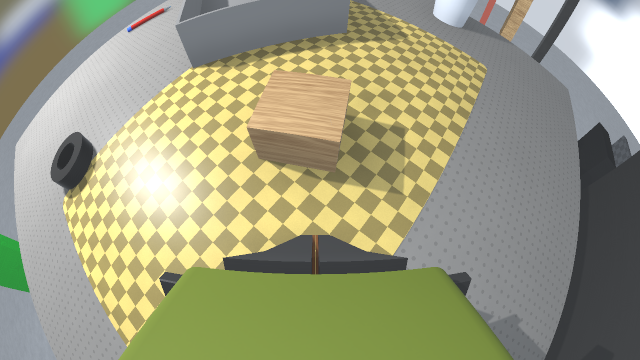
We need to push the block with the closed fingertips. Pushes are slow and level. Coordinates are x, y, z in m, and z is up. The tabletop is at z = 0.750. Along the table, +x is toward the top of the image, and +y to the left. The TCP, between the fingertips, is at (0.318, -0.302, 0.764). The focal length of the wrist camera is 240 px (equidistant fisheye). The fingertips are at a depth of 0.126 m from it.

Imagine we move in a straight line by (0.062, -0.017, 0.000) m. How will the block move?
It slides, and turns counterclockwise by about 15° (seen from above).
